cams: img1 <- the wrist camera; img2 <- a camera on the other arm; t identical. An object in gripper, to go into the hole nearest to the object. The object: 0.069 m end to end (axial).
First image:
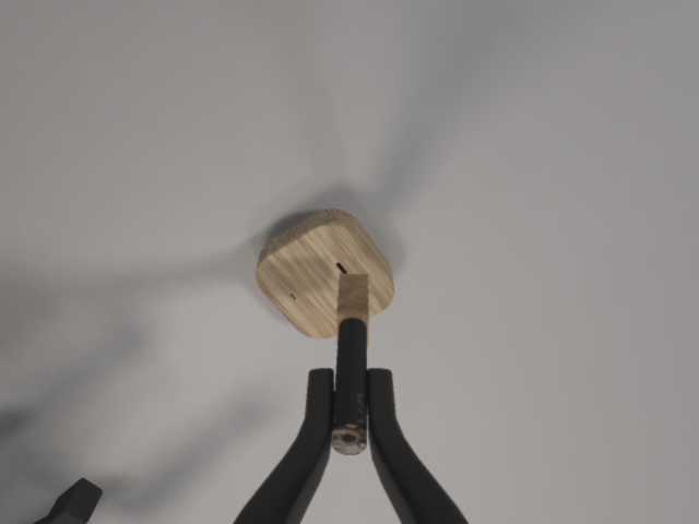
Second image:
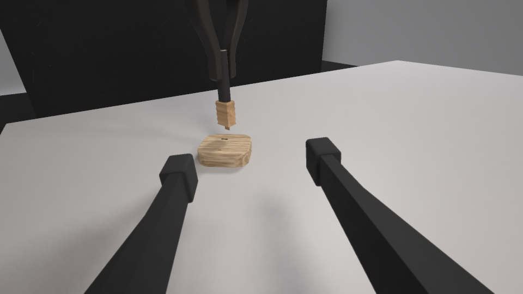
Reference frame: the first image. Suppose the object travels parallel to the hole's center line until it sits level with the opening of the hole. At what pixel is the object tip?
(353, 269)
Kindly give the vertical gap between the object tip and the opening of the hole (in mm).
8.2 mm
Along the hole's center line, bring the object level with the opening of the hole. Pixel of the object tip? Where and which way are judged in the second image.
(228, 137)
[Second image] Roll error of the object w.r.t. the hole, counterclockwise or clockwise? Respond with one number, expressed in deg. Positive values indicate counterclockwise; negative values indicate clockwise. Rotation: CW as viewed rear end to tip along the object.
-33
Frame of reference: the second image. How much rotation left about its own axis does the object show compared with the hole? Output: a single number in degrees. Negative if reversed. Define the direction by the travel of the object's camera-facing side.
33
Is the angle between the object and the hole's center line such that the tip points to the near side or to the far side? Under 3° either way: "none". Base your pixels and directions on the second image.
none
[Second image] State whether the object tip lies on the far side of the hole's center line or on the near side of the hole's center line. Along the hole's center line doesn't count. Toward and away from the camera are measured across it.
far side
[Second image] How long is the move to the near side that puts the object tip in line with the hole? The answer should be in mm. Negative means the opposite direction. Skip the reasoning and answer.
2.9
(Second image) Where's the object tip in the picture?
(227, 129)
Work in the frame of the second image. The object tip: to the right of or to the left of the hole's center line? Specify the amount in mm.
right, 3.3 mm
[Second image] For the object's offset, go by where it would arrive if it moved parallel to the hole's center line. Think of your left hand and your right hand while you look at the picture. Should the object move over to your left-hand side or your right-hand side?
It should move over to the left-hand side.
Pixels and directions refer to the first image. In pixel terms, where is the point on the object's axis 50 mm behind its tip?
(351, 384)
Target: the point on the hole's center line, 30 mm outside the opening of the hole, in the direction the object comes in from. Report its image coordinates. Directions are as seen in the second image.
(222, 107)
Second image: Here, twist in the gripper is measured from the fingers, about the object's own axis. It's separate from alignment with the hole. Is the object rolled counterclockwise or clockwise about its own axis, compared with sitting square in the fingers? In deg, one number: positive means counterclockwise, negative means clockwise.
0
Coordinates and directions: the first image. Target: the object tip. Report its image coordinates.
(354, 281)
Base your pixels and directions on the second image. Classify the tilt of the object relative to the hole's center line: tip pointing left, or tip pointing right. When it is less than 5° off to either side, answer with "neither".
neither
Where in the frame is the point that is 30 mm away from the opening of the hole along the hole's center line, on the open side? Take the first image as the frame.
(341, 320)
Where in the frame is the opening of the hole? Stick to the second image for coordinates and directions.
(224, 139)
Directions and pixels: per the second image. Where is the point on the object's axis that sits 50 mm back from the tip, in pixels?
(222, 74)
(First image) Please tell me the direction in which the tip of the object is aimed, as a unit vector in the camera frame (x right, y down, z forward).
[0.02, -0.53, 0.85]
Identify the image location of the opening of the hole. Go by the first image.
(341, 269)
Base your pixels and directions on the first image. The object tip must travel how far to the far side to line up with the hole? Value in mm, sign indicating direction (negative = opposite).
-0.1
